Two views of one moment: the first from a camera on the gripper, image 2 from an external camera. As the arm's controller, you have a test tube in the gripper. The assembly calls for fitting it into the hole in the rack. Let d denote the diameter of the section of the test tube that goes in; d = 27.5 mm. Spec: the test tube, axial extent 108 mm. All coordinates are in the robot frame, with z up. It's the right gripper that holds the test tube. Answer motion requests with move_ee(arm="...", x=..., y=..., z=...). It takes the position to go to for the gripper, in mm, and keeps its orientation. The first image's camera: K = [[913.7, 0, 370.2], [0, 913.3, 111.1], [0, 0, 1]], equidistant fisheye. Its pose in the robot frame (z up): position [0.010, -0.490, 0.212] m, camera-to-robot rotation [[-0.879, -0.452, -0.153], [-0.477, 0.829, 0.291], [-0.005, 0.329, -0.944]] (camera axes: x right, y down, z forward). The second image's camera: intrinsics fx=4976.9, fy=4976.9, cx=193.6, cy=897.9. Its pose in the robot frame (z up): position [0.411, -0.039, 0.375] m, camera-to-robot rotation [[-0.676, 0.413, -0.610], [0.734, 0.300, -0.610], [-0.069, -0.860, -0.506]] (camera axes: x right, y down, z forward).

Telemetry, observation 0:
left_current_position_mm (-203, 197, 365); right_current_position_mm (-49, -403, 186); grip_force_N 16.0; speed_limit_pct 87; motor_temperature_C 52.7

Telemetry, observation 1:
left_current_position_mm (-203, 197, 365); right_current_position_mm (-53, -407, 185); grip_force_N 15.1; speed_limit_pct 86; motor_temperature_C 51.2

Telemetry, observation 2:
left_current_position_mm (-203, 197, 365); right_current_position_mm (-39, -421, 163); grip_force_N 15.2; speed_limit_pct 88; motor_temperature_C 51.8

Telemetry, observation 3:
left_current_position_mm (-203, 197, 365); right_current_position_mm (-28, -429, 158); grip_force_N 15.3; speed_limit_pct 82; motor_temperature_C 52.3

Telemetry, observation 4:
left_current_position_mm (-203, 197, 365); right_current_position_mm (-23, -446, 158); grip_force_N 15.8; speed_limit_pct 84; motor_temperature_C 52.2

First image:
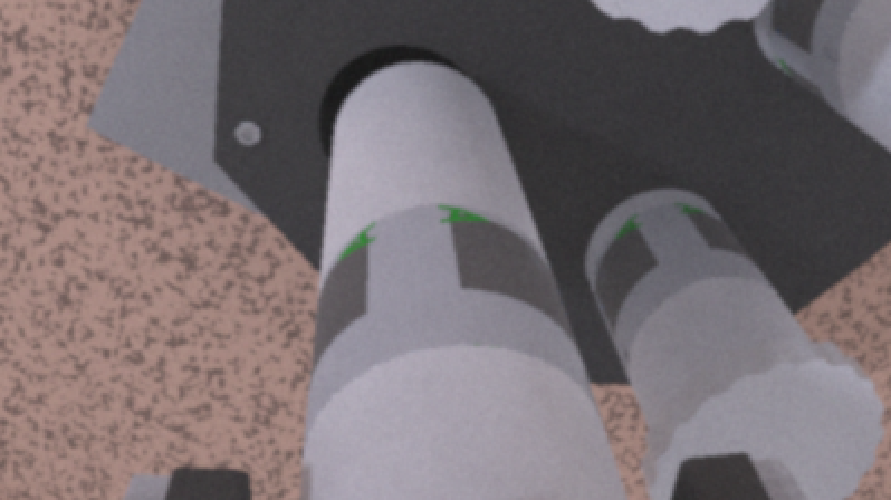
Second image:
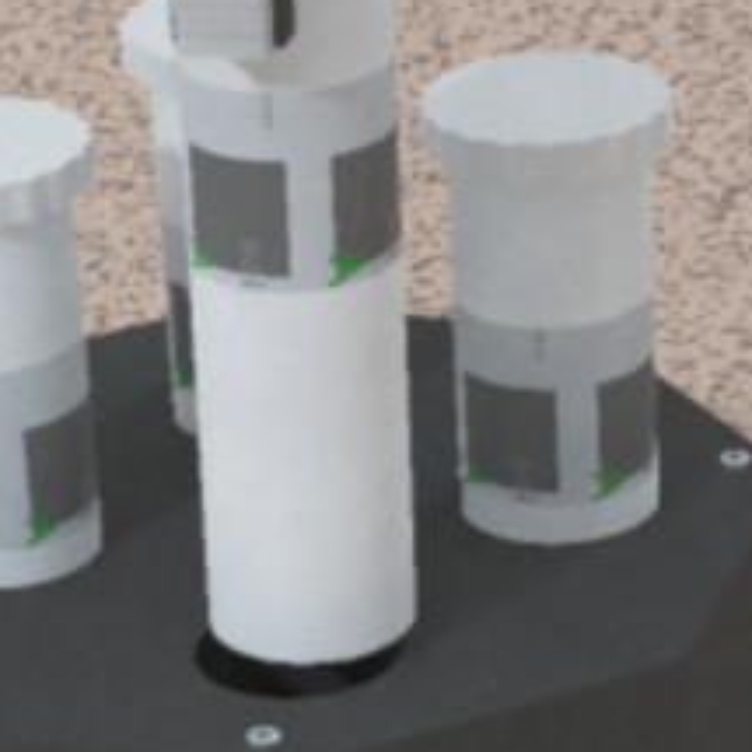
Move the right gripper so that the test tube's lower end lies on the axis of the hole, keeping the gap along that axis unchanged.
move_ee(arm="right", x=-20, y=-446, z=158)

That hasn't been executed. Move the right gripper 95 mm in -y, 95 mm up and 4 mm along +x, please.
move_ee(arm="right", x=-19, y=-541, z=253)

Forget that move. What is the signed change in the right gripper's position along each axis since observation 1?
(30, -39, -27)
